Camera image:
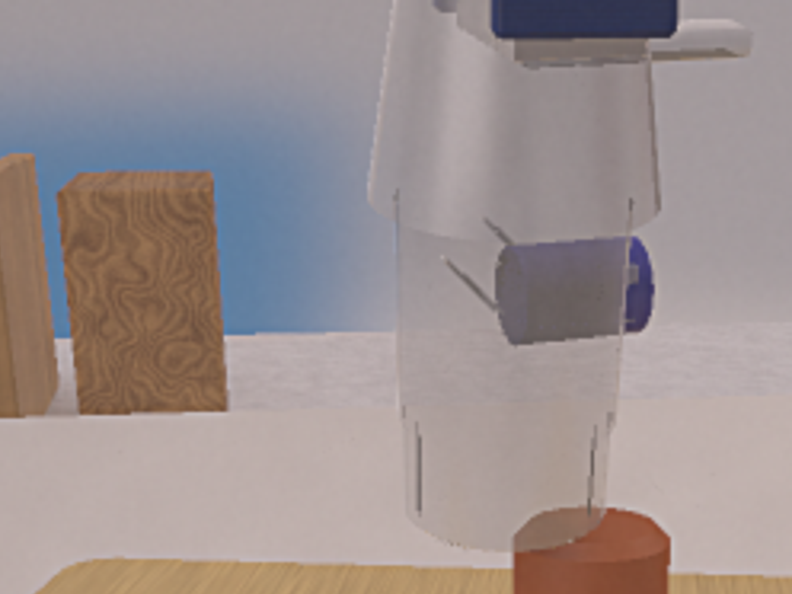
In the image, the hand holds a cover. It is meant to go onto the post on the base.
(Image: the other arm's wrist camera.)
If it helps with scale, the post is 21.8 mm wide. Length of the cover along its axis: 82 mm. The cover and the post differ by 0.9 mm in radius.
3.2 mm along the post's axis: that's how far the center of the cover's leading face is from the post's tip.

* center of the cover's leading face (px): (503, 505)
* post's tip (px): (592, 524)
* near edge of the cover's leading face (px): (500, 552)
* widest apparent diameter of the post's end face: 129 px
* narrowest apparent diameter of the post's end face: 36 px
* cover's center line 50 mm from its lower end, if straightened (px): (505, 105)
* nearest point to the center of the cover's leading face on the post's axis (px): (592, 501)

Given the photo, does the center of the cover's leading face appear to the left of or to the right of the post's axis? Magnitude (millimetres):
left, 12.0 mm

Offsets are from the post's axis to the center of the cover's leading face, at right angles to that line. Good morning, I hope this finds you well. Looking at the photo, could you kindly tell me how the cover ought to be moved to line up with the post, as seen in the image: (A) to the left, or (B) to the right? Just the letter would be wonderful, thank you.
B

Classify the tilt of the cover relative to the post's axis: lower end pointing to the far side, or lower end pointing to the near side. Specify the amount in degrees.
far side, 11°

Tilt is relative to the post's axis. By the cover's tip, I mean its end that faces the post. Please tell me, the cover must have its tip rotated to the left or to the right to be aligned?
To the right.

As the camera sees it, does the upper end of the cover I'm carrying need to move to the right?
No
